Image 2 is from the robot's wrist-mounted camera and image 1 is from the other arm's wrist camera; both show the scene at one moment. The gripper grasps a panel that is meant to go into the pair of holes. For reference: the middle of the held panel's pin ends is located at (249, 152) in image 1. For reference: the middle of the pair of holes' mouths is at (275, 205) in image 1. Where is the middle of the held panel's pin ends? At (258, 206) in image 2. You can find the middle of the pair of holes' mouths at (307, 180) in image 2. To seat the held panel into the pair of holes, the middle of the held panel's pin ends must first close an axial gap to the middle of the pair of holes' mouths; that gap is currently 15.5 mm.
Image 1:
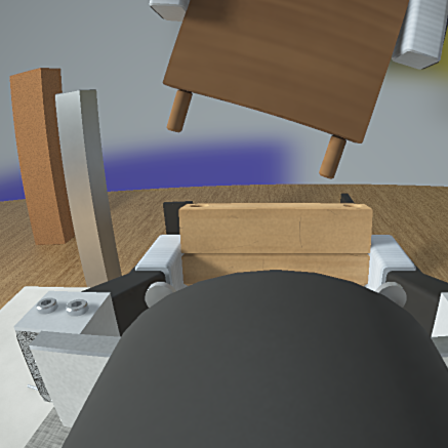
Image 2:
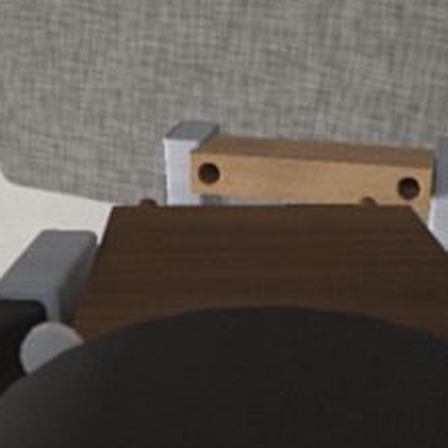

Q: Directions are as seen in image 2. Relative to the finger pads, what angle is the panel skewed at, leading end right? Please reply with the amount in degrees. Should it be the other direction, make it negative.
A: -7
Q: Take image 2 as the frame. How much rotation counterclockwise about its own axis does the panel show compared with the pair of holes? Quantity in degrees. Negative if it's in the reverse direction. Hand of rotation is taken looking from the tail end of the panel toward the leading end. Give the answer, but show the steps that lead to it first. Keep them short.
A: Across its leading end, its midline runs from (137, 208) to (376, 206)
Matched to the pair of holes, that would run from (137, 208) to (376, 205)
So it's rolled about 0°
Answer: 0
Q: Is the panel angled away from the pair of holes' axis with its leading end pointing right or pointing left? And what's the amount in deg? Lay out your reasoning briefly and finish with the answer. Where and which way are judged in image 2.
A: Leading end at (258, 206)
30 mm back along its center line: (270, 261)
If it were straight, that would be at (217, 251)
The difference has a component of 51.0 px right
At about 5.64 px/mm, that's 51.0 / 5.64 = 9.0 mm
Its tail end leans asin(9.0 / 30) = 17° that way, so its leading end points left
Answer: 17 degrees left
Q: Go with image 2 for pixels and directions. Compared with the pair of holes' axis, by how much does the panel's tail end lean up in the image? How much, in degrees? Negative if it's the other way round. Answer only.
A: -3
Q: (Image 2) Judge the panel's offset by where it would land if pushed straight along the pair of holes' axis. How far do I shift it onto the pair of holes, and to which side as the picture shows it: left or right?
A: 7.6 mm to the right
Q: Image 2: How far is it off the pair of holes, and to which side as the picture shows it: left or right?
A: 7.6 mm to the left
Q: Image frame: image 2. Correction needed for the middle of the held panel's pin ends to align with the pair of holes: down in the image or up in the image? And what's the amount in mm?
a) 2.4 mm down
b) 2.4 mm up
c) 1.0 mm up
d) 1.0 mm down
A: b
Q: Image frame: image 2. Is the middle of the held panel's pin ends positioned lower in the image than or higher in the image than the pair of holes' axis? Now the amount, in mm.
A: 2.4 mm lower
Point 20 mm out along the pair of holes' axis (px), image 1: (275, 137)
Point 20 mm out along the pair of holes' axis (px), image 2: (289, 202)
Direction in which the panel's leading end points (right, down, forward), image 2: [-0.11, -0.41, 0.90]
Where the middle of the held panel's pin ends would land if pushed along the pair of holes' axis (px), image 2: (274, 189)
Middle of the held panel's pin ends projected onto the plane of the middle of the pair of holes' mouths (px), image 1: (249, 206)
